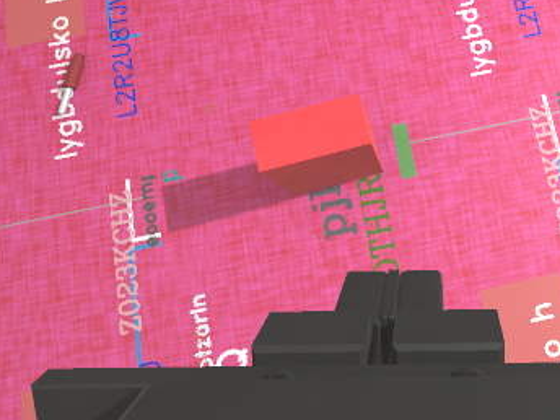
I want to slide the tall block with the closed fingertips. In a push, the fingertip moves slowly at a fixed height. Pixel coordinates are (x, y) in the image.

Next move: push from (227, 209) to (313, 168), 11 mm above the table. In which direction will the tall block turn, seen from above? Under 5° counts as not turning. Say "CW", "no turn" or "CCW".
no turn
